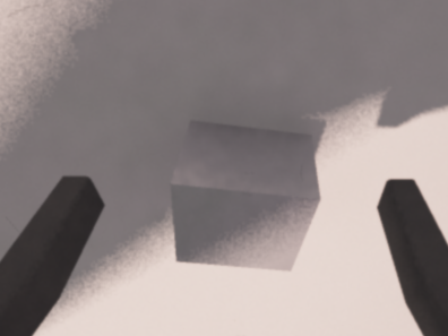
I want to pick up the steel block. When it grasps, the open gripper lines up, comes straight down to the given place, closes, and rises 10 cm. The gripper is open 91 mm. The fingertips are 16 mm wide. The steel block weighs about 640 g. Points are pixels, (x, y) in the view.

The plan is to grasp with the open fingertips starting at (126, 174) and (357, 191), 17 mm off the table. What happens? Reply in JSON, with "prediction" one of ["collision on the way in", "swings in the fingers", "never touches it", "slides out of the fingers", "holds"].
{"prediction": "holds"}
